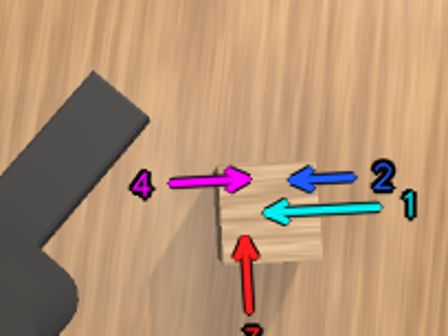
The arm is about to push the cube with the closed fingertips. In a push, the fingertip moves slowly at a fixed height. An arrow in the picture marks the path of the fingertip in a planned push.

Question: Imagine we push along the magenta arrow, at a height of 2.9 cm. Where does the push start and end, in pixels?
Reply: From [172, 183] to [246, 178]

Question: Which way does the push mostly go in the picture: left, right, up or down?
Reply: right

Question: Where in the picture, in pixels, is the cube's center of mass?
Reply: [263, 212]

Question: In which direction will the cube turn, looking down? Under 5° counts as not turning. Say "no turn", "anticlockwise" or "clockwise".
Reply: clockwise
